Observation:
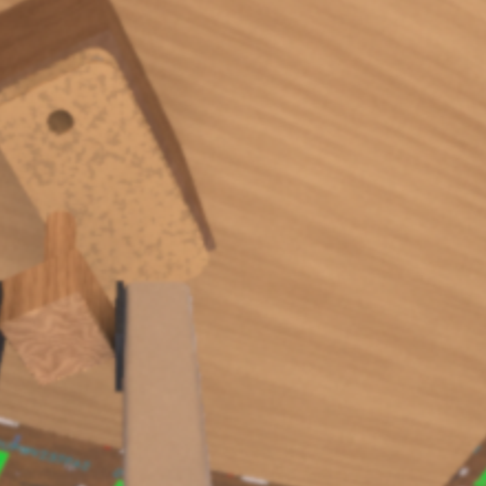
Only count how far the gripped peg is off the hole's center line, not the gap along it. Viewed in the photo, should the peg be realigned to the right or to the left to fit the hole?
Right
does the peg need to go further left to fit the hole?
no
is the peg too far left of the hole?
yes
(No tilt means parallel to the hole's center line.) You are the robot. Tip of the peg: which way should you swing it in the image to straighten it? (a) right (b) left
b
